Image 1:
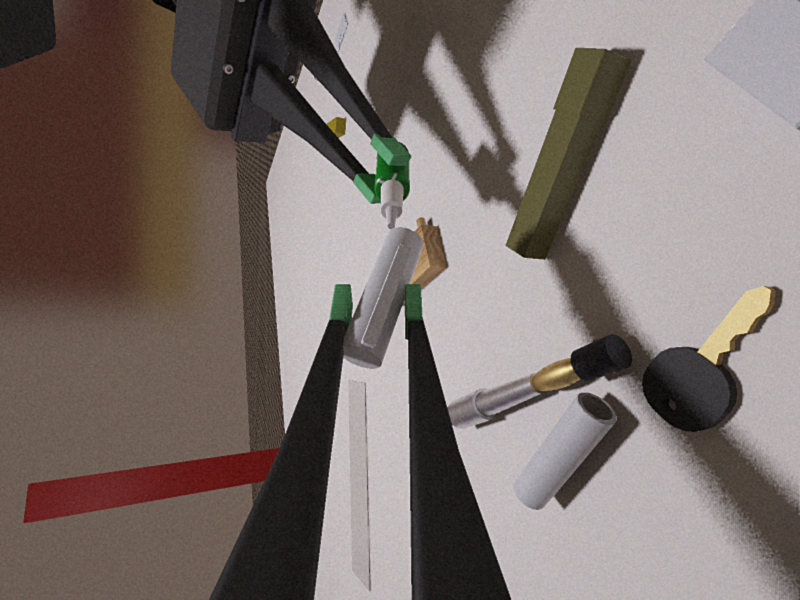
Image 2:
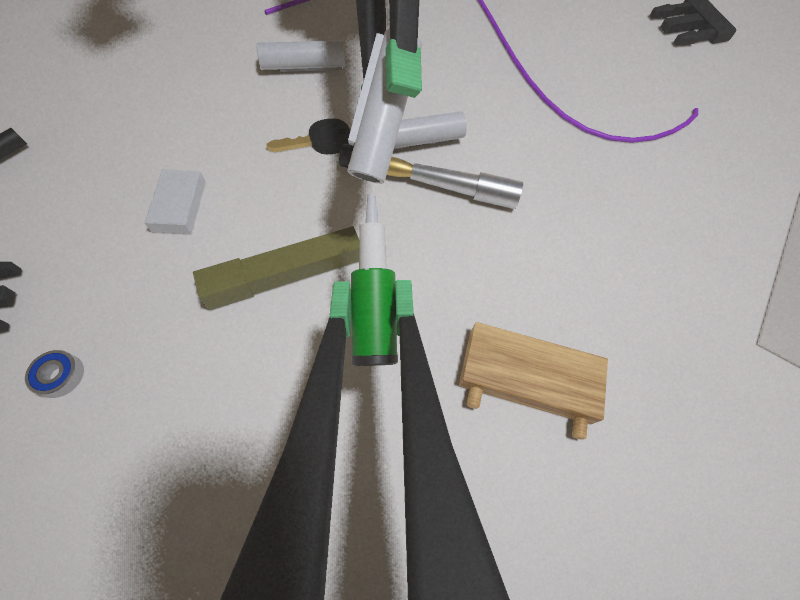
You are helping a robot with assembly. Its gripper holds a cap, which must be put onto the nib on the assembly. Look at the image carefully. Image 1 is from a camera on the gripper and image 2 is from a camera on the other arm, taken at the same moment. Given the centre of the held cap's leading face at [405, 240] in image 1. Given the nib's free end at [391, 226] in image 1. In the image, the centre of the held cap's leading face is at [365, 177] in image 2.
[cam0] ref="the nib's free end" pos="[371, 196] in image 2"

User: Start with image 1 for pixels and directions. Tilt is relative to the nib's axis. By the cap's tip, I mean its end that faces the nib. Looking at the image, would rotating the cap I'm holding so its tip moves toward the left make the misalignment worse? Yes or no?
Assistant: No

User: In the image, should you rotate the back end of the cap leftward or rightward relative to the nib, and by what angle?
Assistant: Rightward, 16°

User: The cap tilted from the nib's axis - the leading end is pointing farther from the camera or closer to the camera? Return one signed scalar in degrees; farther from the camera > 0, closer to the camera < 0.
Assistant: -12
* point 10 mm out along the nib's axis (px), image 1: [390, 242]
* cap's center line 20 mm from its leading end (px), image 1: [388, 284]
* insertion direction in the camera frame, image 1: [0.00, -0.70, 0.71]
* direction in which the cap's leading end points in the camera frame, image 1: [0.28, -0.80, 0.53]
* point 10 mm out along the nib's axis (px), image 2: [370, 167]
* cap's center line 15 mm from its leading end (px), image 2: [377, 134]
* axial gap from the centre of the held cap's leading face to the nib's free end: 8.4 mm
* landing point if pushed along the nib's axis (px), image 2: [366, 201]
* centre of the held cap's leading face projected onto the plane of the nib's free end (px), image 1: [405, 226]

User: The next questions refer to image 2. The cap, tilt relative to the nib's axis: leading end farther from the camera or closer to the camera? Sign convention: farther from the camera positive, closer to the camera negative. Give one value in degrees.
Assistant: +11
